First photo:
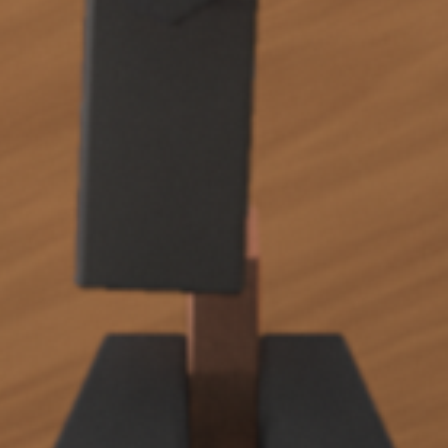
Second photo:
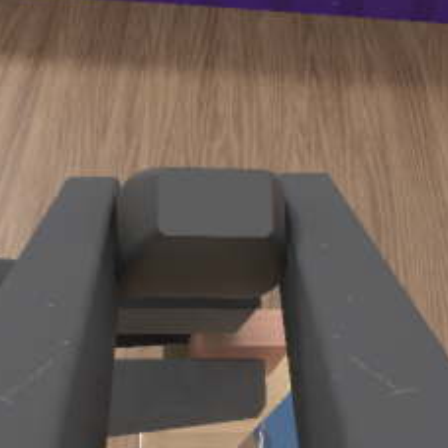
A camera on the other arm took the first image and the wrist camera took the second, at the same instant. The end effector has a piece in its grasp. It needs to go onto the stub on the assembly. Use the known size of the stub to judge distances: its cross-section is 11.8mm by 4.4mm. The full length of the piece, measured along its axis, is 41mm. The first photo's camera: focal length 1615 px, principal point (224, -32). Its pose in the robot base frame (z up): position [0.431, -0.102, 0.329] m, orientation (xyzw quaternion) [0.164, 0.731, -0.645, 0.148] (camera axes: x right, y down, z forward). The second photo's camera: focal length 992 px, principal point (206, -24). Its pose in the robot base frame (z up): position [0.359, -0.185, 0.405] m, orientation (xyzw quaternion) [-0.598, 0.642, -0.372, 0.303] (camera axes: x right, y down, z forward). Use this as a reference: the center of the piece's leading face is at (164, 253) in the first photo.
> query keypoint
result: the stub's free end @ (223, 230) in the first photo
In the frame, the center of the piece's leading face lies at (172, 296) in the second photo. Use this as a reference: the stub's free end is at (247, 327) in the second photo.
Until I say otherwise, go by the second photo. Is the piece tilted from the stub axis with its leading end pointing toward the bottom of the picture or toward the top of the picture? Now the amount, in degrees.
3° up
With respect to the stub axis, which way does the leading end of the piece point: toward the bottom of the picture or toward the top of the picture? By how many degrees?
3° up
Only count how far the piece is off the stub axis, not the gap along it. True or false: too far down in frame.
False
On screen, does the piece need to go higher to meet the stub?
No
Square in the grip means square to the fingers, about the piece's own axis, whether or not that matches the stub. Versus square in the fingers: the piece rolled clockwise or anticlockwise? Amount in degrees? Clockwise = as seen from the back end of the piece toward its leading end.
0°
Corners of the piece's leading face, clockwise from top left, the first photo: (96, 216), (241, 222), (245, 297), (72, 290)
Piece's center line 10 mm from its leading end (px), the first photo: (171, 85)
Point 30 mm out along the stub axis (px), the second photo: (285, 259)
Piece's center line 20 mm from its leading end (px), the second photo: (189, 257)
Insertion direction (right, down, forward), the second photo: [-0.09, 0.53, 0.85]
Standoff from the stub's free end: 1 mm
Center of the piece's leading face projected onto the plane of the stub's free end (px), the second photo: (171, 298)
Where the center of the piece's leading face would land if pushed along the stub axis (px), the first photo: (164, 275)
